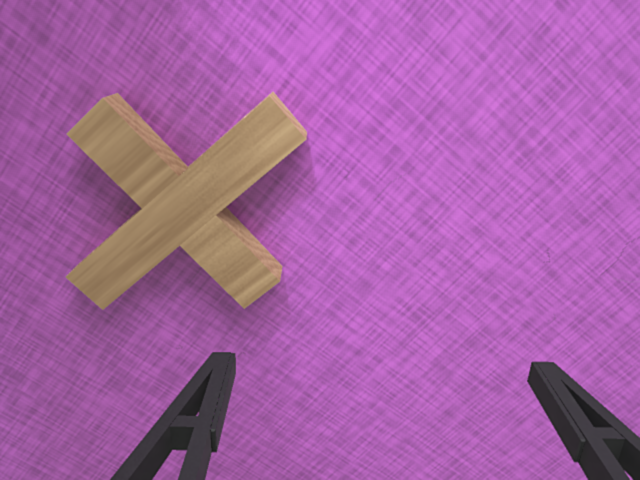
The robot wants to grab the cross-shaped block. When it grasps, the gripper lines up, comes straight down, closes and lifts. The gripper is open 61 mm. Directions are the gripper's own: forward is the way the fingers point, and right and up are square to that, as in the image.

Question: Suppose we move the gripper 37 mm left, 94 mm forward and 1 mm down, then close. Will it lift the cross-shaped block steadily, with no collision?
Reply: No

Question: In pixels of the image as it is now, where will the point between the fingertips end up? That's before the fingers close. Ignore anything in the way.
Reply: [256, 212]

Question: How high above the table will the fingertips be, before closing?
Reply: 5 mm

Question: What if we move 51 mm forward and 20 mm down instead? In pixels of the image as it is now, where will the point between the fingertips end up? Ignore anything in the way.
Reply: [359, 322]

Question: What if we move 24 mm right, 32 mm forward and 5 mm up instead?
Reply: [460, 278]
